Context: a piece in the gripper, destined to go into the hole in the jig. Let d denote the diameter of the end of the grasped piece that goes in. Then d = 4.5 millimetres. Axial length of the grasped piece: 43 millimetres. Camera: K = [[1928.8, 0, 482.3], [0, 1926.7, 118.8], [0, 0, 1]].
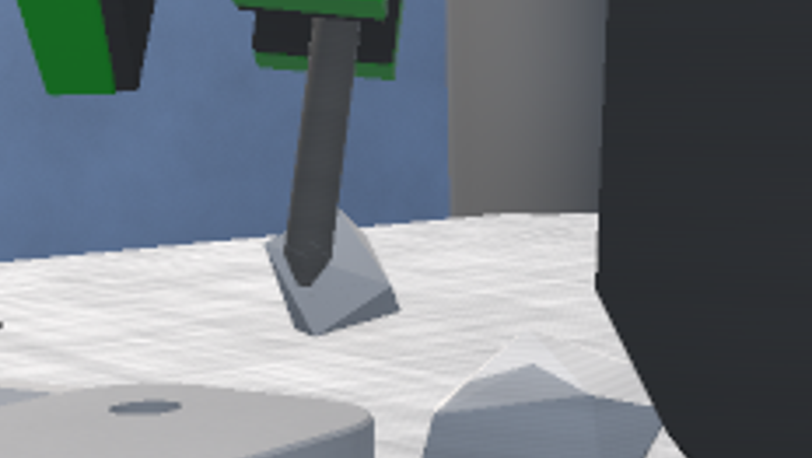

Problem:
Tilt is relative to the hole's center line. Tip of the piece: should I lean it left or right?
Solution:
Right.
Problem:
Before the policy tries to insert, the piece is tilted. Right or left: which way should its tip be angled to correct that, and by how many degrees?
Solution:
Right, 9 degrees
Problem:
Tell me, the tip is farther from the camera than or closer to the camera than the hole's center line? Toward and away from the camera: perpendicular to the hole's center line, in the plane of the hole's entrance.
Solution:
Farther
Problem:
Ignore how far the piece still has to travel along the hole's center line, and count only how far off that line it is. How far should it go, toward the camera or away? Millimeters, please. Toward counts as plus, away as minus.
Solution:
+41 mm
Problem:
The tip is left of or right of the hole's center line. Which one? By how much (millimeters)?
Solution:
13 mm right
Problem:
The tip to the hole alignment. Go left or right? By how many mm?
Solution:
13 mm left
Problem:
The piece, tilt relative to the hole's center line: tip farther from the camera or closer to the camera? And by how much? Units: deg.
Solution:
17° closer
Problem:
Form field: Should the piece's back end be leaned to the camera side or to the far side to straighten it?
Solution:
The back end should be leaned 17° to the camera side.
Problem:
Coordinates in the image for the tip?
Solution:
(303, 285)
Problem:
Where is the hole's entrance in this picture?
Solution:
(145, 407)
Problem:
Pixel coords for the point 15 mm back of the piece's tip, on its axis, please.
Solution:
(323, 130)
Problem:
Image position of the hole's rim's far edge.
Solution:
(146, 401)
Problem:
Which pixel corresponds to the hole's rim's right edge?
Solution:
(182, 406)
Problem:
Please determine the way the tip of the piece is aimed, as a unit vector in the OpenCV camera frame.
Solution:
[-0.10, 0.96, -0.26]
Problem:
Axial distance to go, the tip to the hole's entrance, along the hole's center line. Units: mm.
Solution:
3 mm
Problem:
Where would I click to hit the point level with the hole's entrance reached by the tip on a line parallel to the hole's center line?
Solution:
(304, 318)
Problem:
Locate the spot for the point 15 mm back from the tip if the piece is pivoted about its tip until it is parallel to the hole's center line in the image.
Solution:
(299, 124)
